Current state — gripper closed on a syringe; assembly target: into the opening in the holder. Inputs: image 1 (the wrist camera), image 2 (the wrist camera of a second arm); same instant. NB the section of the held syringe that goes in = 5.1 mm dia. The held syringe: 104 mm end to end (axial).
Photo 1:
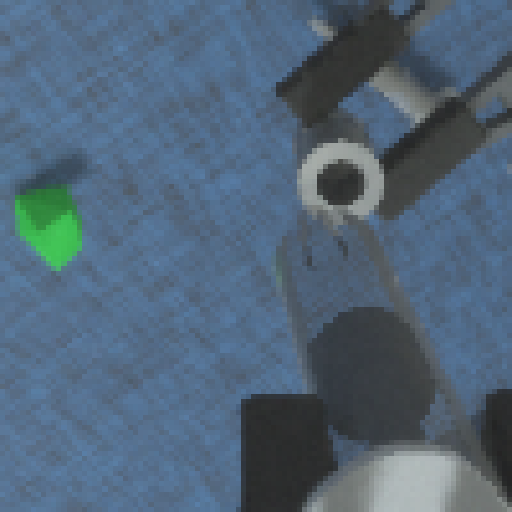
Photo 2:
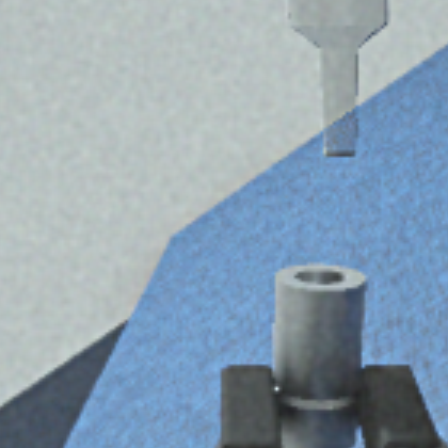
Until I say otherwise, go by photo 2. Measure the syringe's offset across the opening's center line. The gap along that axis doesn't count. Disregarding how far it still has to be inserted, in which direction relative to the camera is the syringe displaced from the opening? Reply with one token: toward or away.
away

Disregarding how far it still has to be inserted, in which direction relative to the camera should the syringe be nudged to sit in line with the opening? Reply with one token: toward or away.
toward

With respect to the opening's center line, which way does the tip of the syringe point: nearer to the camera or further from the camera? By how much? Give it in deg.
2.7 deg further

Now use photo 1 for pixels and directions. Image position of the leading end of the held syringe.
(313, 219)

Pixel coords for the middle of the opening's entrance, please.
(341, 183)

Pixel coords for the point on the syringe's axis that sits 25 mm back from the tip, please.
(338, 286)

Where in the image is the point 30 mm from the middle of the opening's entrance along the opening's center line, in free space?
(359, 252)

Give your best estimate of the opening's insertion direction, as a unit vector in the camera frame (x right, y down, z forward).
[0.03, -0.29, 0.96]

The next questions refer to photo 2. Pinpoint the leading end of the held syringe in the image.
(339, 154)

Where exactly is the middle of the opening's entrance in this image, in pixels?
(320, 276)

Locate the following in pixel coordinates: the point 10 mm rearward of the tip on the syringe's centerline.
(338, 76)

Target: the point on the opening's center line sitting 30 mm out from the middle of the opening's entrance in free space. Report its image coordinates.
(326, 38)

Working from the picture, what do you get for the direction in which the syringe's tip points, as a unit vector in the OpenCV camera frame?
[0.04, 0.95, 0.31]

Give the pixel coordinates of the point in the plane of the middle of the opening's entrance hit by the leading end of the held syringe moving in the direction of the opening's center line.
(336, 268)

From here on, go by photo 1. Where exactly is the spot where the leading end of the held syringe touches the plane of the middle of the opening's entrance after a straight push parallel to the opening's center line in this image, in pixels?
(307, 187)

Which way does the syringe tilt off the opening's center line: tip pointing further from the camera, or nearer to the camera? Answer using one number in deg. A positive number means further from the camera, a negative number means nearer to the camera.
-0.8

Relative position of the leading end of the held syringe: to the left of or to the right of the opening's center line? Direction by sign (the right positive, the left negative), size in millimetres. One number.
-5

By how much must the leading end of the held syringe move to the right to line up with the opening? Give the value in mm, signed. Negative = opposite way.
+5
